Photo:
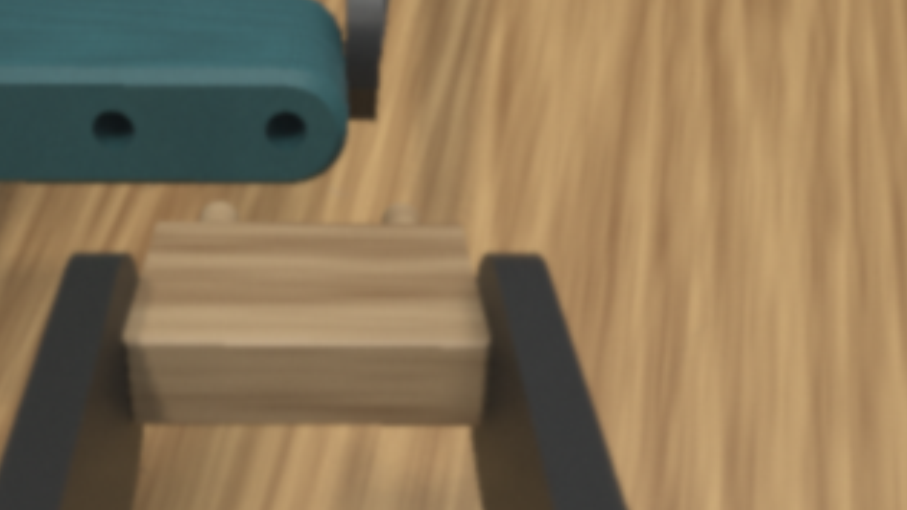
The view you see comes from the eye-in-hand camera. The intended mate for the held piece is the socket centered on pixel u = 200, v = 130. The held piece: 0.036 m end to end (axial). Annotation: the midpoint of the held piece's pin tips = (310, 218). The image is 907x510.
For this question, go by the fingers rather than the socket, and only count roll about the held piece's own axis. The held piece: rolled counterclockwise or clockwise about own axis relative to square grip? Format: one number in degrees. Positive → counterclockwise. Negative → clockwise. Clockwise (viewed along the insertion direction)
0.0
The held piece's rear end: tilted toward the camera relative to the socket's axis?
yes
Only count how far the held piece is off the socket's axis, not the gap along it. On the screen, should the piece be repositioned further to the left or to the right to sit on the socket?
It should be repositioned further to the left.
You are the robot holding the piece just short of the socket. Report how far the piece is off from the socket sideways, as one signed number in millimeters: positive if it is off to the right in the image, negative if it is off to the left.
+14 mm
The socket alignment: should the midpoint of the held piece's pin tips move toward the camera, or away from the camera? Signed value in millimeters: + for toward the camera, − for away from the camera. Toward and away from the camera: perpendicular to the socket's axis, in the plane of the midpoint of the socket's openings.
+4
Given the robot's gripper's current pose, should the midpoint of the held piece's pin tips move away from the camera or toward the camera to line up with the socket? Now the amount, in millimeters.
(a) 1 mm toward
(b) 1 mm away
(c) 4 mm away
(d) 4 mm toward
d
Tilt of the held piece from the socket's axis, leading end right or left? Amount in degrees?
right, 1.0°
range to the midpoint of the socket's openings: 14.4 cm
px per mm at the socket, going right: 8.4
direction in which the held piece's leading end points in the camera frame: [-0.01, -0.51, 0.86]
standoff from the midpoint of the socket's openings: 11 mm
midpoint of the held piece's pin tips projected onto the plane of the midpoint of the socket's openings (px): (310, 172)
